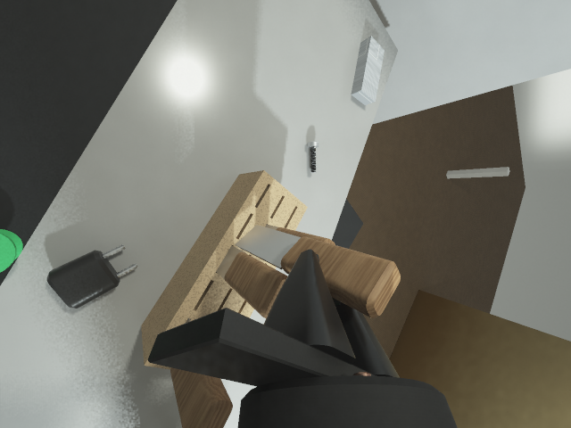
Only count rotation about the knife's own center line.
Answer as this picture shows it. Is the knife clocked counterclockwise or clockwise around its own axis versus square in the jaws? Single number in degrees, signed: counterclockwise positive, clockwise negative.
-15

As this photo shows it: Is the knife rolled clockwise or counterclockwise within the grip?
clockwise

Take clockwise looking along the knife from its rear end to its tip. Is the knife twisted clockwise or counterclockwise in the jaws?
clockwise
